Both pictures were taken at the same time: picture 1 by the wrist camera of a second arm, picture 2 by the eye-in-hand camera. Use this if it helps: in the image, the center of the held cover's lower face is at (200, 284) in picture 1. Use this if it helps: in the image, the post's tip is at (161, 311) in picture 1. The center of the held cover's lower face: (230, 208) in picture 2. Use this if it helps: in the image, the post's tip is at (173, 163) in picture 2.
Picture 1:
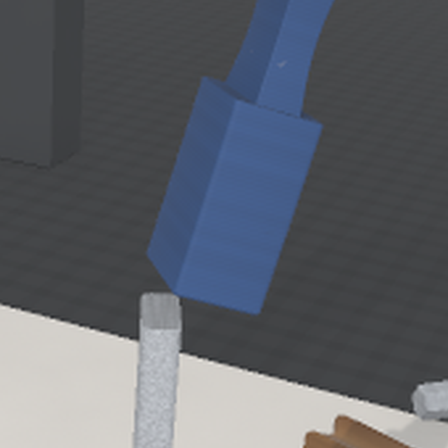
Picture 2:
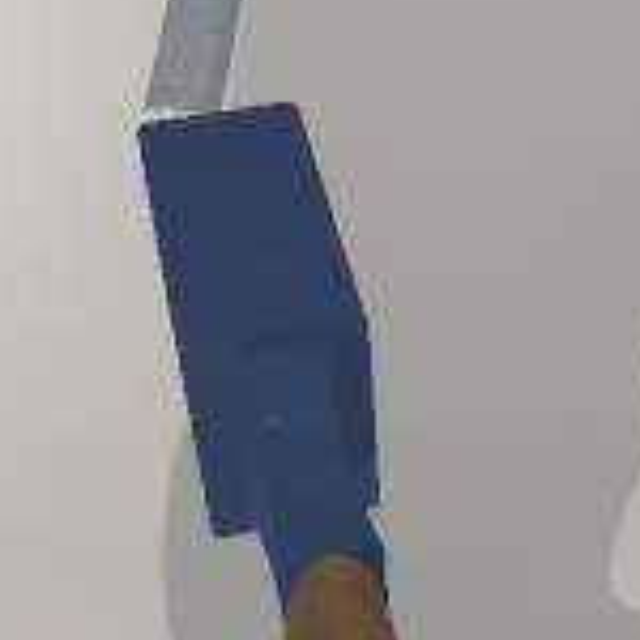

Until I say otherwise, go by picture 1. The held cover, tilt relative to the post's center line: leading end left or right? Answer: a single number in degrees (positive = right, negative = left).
-14
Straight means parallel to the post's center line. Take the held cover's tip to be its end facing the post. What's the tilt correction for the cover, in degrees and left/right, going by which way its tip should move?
14° right
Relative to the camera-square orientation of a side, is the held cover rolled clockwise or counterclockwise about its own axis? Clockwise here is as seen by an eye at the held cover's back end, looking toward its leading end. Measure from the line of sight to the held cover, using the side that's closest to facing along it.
Counterclockwise
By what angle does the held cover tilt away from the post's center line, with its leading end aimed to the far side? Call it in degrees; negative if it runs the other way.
-11
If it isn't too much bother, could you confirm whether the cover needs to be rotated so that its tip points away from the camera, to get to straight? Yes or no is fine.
Yes
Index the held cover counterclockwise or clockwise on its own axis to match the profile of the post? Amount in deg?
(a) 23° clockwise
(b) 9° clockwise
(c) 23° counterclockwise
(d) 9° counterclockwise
b
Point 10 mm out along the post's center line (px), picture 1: (166, 231)
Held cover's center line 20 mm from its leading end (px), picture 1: (254, 120)
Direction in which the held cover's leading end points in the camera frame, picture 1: [-0.28, 0.93, 0.24]
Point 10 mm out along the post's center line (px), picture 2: (151, 269)
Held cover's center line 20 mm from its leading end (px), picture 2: (279, 405)
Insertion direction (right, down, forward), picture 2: [0.05, -0.81, 0.58]
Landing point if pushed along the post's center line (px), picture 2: (236, 172)
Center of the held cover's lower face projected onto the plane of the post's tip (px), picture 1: (198, 312)
